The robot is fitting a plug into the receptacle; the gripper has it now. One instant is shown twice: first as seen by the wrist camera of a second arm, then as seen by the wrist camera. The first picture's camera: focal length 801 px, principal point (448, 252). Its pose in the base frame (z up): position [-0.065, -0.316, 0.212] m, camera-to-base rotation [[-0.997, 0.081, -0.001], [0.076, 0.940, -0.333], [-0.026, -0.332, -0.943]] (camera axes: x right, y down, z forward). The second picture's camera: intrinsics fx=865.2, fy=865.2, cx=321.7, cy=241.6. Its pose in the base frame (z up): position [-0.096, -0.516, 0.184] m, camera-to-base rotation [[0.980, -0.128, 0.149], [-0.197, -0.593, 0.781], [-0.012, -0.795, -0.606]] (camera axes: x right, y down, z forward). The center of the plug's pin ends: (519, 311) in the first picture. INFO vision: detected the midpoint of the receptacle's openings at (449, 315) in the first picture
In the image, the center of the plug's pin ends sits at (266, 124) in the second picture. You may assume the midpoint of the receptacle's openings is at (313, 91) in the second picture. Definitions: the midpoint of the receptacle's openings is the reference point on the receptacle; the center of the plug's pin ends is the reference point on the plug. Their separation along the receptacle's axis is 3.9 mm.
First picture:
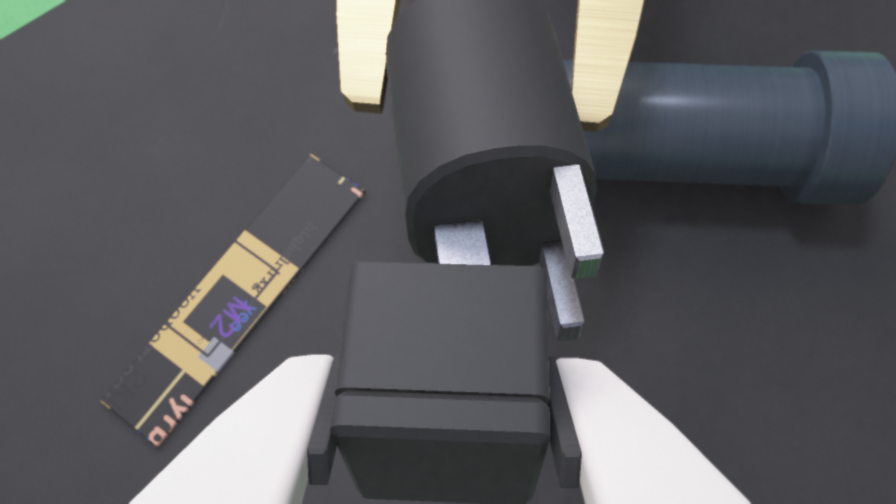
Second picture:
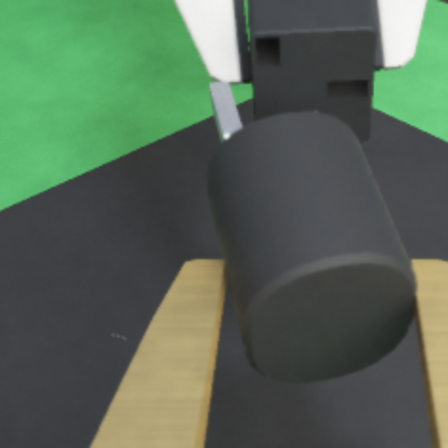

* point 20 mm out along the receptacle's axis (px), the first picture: (455, 206)
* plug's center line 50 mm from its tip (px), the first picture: (473, 79)
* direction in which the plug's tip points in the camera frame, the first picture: [0.13, 0.84, -0.52]
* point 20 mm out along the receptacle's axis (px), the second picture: (320, 153)
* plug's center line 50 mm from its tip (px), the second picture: (324, 300)
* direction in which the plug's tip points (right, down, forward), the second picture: [-0.26, -0.73, 0.63]
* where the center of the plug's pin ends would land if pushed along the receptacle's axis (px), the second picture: (265, 112)
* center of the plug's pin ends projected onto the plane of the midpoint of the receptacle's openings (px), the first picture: (519, 333)

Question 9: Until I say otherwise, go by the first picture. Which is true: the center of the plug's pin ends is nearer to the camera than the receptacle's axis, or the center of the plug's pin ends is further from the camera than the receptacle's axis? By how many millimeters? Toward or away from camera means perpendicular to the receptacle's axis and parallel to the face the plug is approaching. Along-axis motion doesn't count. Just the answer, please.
further, 6 mm

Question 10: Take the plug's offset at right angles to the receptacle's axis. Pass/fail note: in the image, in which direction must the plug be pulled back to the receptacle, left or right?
Left

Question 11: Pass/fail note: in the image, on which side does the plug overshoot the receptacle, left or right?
Right

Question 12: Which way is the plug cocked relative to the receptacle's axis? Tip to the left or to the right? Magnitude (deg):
right, 10 degrees

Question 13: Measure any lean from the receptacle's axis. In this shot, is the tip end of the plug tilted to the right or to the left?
It's tilted to the right.

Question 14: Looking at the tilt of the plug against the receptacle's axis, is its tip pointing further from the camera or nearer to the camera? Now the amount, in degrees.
0 degrees

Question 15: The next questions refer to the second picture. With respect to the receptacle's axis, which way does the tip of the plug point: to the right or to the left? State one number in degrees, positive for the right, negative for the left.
-10

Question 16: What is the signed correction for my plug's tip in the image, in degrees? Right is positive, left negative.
10°

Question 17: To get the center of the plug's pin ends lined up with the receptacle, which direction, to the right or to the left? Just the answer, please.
right

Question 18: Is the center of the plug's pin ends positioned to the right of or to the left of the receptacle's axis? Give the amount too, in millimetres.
left, 11 mm

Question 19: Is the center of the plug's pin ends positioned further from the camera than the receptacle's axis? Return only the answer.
yes

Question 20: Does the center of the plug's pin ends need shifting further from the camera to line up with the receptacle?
no
